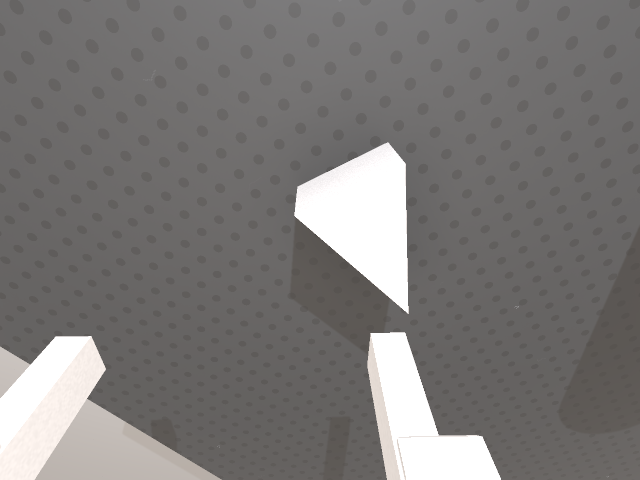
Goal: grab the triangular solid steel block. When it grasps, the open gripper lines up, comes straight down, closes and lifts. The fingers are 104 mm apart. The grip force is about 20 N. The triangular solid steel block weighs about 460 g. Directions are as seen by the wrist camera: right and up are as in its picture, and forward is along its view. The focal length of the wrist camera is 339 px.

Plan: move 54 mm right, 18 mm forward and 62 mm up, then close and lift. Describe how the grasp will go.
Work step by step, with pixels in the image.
Open fingertips: [249, 196] and [484, 195]
Their height above the table: 21 mm
Way in: clear.
The fingers overlap it by 13 mm from their tips.
Width at the pads: 46 mm
Once gripped, the pads press on it head-on.
Weight: about 460 g
Center of mass: [365, 220], 16 mm horizontally from the middle of where it's gripped
The pads can hold that.
Answer: It's held firmly, and lifts cleanly.

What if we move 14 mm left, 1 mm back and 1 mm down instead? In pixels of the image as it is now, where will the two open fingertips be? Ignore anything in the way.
[61, 354] and [333, 351]

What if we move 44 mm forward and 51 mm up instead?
[155, 224] and [356, 223]
